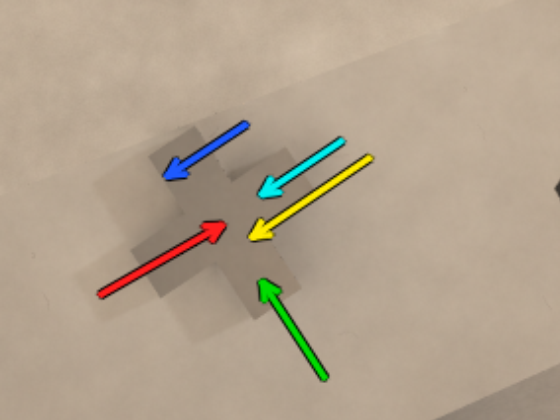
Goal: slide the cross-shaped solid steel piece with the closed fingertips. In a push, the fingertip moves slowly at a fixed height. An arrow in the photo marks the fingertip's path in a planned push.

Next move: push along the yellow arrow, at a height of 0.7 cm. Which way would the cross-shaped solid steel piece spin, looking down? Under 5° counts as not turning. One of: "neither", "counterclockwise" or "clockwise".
clockwise
